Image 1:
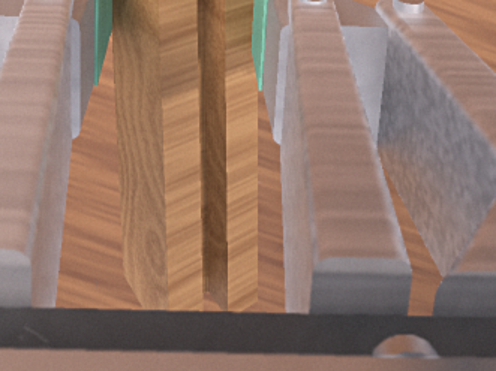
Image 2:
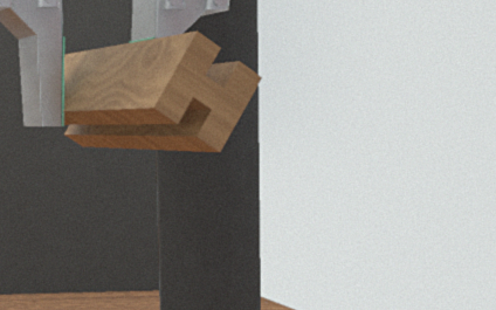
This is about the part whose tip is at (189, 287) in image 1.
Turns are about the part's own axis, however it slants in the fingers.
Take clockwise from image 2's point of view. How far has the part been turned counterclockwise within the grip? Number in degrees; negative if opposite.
-31
